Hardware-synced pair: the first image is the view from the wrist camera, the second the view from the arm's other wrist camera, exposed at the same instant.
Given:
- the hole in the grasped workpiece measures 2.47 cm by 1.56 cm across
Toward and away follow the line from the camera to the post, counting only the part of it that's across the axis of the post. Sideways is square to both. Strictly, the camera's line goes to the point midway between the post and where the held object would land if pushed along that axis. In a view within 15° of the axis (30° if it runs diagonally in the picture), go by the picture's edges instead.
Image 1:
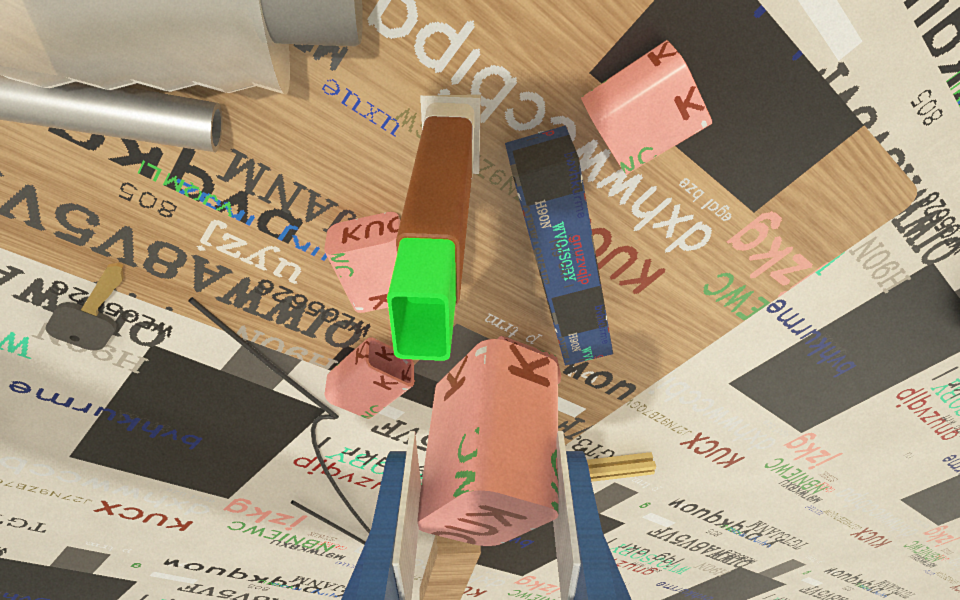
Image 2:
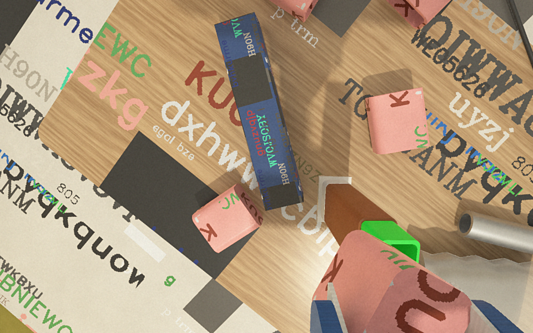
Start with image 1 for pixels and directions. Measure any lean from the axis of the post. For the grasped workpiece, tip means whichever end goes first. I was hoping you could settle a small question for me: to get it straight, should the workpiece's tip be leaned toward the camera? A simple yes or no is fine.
No
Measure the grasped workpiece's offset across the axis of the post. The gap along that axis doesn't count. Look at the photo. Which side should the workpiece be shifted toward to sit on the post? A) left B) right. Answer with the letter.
A
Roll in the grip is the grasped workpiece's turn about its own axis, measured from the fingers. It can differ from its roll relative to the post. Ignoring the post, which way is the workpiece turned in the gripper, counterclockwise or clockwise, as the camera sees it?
It's turned clockwise in the gripper.
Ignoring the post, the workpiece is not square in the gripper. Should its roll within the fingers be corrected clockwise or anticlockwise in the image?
Anticlockwise
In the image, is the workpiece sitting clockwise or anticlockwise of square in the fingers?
clockwise
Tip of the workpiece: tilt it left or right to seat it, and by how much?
Left by 2°
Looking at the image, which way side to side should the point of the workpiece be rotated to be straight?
Left
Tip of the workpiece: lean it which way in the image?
Left
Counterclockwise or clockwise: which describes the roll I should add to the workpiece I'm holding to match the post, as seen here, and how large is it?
Counterclockwise, 28°.
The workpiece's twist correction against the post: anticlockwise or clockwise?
The twist correction is anticlockwise.
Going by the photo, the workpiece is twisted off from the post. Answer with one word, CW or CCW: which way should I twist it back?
CCW
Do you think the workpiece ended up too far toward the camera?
No
